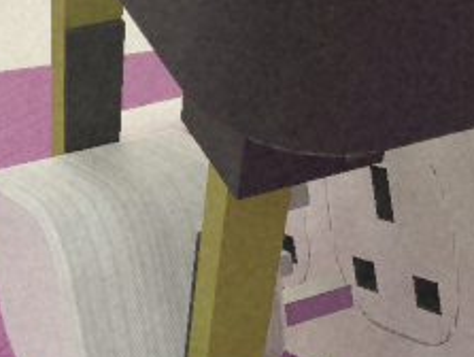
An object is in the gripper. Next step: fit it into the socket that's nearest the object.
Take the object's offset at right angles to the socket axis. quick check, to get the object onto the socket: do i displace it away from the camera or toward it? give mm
away from the camera, 5 mm

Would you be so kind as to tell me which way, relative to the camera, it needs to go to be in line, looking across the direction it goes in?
Away from the camera

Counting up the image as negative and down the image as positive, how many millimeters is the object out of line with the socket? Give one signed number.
-6 mm

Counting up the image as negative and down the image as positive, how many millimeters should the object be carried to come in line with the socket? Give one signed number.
+6 mm

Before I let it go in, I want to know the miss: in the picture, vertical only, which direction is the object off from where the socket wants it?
Up

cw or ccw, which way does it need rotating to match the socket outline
ccw

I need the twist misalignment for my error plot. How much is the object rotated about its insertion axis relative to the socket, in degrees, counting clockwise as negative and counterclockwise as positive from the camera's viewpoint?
-5°
